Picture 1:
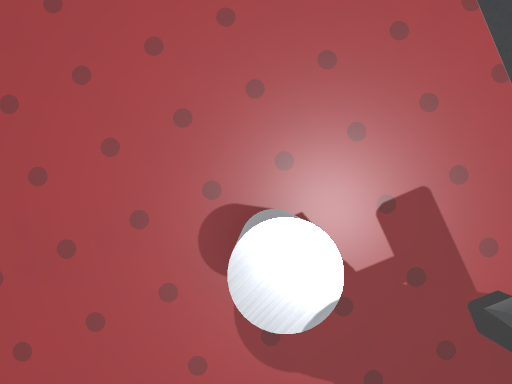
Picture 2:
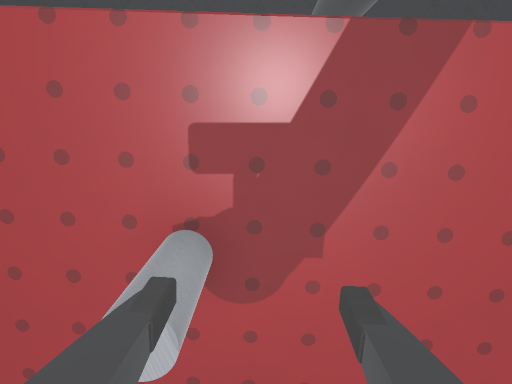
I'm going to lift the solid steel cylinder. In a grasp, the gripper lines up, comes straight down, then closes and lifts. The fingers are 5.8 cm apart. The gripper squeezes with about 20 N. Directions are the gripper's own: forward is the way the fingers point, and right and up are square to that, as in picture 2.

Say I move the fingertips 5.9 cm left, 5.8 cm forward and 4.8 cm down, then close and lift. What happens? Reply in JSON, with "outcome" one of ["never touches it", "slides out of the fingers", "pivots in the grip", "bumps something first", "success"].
{"outcome": "success"}

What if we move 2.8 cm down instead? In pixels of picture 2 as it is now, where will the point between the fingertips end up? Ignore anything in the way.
(254, 361)

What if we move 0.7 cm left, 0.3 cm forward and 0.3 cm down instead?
(238, 296)
